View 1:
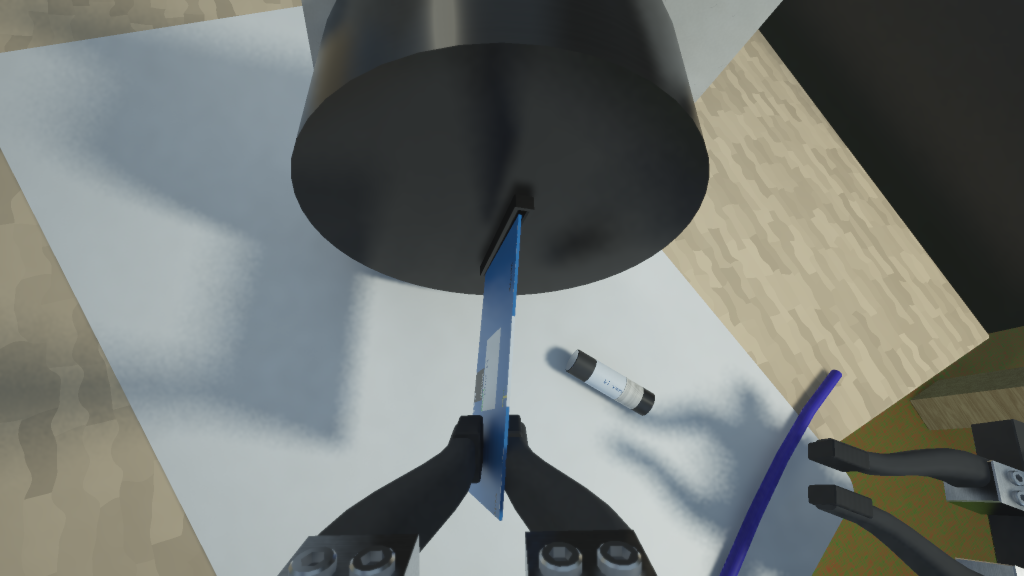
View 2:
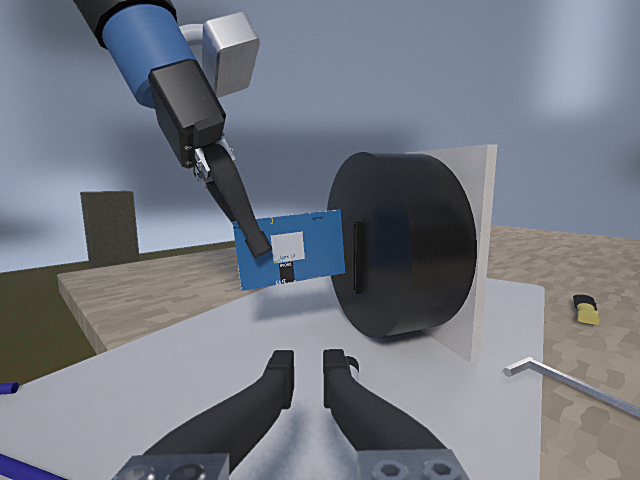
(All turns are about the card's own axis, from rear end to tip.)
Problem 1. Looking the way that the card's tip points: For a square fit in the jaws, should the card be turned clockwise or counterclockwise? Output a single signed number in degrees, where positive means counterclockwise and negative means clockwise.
14

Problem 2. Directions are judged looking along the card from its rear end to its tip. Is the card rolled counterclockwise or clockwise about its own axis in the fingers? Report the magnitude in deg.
clockwise, 14 degrees

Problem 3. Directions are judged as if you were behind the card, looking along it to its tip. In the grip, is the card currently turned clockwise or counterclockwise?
clockwise
